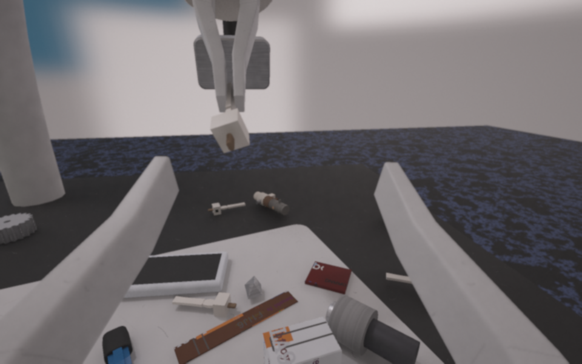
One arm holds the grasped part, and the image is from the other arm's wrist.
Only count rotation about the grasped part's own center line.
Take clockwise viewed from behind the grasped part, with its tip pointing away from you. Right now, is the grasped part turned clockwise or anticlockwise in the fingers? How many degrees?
clockwise, 19 deg
